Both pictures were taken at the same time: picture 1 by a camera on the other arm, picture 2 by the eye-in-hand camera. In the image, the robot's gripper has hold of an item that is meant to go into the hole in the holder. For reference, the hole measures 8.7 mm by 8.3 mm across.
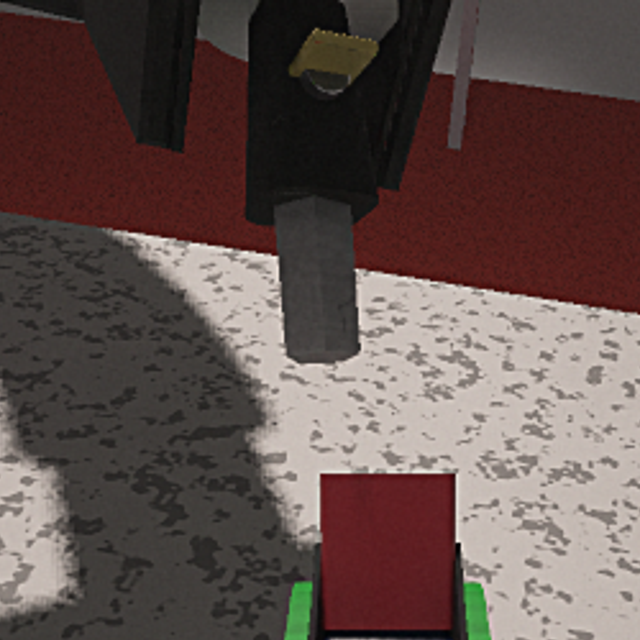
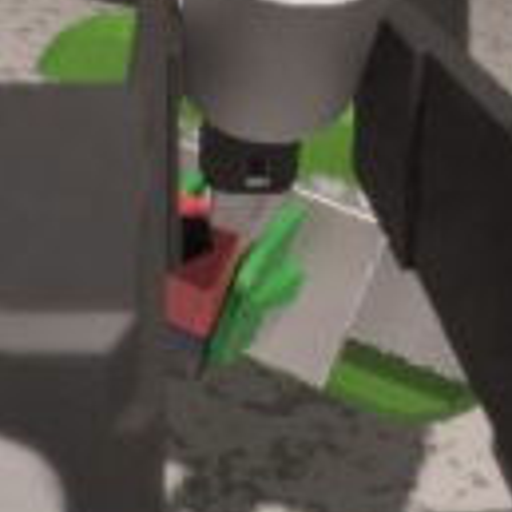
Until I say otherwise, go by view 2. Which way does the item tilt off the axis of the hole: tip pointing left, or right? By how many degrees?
Left, 4°
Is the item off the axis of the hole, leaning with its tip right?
No
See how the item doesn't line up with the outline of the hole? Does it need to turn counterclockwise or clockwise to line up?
clockwise
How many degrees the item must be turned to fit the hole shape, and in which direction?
26° clockwise
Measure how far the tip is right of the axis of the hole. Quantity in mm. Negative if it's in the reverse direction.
+6.4
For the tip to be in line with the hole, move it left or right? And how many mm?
Left, 6.4 mm
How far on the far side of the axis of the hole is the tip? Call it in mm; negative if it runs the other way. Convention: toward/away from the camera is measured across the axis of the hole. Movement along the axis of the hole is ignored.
-2.0
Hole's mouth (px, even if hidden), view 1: [387, 476]
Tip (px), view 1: [322, 358]
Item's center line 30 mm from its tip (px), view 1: [299, 44]
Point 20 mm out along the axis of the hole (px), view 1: [387, 278]
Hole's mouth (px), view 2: [186, 237]
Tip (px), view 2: [235, 210]
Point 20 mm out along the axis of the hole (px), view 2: [188, 162]
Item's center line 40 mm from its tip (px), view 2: [276, 26]
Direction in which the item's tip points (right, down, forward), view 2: [-0.06, 0.61, 0.79]
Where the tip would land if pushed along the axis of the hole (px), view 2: [231, 252]
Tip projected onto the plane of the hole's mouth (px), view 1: [323, 476]
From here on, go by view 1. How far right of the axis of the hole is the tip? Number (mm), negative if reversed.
-6.8
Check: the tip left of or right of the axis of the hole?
Left
